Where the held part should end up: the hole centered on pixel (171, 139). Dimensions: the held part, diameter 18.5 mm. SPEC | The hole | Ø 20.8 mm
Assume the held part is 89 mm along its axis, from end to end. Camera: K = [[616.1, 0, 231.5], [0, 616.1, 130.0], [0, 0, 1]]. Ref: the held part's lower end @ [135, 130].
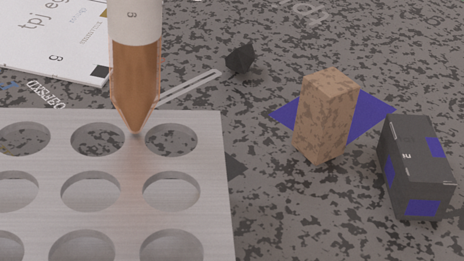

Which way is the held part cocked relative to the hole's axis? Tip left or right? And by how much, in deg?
1.0 degrees left
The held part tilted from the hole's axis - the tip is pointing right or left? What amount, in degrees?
1.0 degrees left
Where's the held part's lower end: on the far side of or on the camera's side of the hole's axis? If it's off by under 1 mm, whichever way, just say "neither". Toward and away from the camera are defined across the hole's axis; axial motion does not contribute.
far side
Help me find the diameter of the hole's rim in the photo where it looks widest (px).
53
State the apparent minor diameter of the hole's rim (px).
34
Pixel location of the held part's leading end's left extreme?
[129, 130]
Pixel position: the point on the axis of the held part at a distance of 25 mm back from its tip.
[135, 77]
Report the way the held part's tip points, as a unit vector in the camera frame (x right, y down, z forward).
[-0.09, 0.77, 0.63]
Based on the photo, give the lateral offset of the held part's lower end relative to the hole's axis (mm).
14.6
